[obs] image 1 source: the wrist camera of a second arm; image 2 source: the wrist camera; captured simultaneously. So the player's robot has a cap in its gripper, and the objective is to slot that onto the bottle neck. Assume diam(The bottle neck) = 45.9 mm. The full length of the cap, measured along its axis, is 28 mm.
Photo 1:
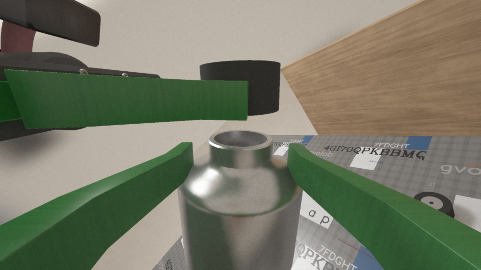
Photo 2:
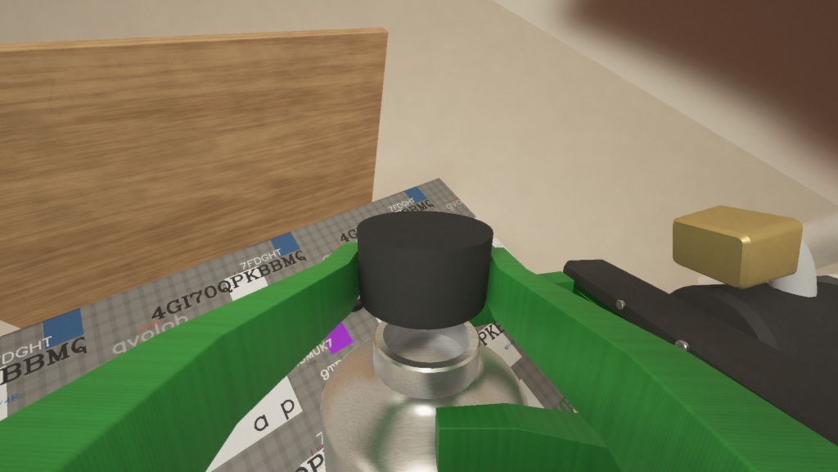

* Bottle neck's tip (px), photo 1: [240, 137]
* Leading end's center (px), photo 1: [241, 110]
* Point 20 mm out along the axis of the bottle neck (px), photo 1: [241, 109]
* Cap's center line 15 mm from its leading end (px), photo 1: [240, 87]
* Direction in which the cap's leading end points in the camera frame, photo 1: [0.03, 0.96, 0.29]
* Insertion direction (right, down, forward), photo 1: [-0.01, 0.95, 0.30]
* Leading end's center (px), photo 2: [422, 292]
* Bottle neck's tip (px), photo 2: [426, 332]
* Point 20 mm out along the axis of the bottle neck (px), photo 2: [428, 290]
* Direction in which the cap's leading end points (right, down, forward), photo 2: [-0.03, 0.94, 0.33]
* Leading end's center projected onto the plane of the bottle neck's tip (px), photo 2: [421, 332]
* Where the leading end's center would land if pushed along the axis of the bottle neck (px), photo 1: [240, 136]

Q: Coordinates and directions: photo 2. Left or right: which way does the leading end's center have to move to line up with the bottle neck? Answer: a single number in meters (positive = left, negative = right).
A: -0.0023

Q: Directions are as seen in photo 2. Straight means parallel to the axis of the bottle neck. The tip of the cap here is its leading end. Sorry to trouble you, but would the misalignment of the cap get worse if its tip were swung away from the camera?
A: Yes
